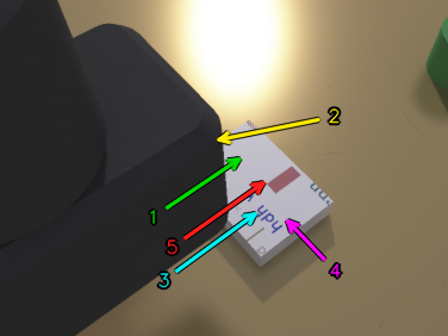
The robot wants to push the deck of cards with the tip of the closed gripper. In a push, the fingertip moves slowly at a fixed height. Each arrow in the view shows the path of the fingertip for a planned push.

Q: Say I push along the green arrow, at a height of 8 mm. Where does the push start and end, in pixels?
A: From (167, 207) to (238, 159)

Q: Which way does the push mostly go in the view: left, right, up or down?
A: right

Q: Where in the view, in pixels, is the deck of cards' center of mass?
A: (254, 189)

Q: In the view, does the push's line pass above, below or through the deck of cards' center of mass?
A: Above it

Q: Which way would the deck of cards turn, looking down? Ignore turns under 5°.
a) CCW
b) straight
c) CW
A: c
